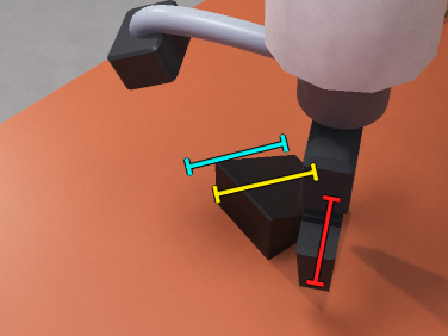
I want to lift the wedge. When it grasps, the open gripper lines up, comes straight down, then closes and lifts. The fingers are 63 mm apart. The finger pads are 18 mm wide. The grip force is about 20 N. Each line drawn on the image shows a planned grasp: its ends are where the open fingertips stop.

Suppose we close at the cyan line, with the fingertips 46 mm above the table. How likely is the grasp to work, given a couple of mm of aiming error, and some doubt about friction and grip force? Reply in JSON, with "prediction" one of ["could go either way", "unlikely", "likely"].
{"prediction": "unlikely"}
